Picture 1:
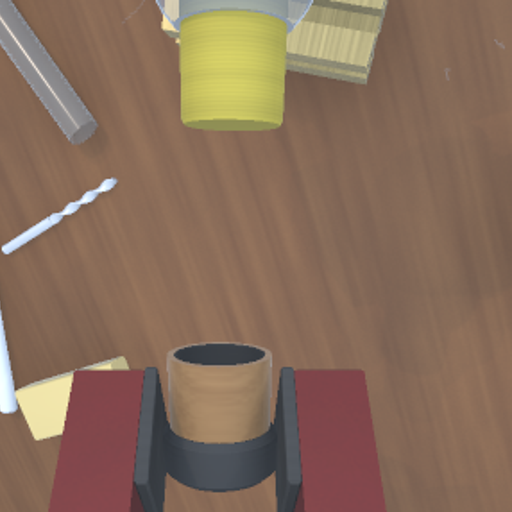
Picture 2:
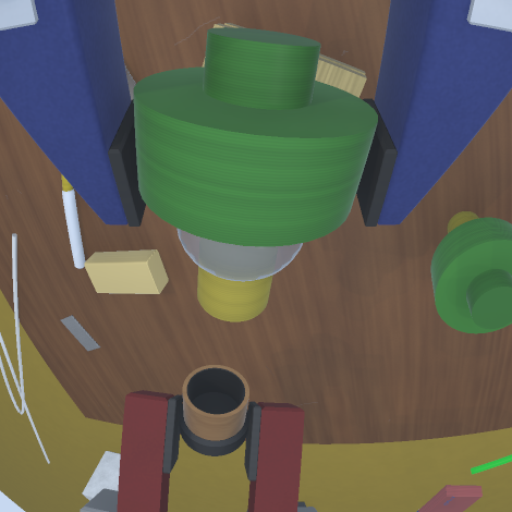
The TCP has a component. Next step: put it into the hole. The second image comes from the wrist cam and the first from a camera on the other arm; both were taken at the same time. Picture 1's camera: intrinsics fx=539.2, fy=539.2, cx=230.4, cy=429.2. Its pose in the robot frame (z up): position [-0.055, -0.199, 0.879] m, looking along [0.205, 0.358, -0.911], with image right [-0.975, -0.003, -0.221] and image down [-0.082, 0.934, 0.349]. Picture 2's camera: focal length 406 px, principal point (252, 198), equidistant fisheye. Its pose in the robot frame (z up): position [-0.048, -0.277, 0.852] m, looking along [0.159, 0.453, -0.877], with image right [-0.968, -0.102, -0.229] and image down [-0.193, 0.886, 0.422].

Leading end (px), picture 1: (231, 125)
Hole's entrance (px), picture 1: (219, 353)
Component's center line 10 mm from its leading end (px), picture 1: (233, 52)
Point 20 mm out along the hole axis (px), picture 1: (218, 241)
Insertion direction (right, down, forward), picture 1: [0.00, 0.93, 0.37]
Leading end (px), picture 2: (232, 297)
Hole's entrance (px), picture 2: (216, 390)
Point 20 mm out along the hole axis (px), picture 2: (219, 347)
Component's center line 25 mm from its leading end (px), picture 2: (243, 205)
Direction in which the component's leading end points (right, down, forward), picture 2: [-0.11, 0.86, 0.49]
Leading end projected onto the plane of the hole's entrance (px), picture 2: (223, 390)
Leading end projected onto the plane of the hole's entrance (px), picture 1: (231, 353)
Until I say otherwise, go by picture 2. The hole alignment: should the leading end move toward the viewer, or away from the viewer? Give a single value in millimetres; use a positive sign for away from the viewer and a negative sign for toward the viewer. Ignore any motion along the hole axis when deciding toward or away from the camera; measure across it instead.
-0.2
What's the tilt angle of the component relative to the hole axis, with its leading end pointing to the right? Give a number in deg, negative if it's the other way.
-1
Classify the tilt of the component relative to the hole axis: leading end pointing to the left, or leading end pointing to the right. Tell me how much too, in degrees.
1° left
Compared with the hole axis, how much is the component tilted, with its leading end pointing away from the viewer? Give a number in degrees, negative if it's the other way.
2
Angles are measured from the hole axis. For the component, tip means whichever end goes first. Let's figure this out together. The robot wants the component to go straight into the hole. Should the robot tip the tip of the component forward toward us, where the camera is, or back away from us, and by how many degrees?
Forward toward us, 2 degrees.
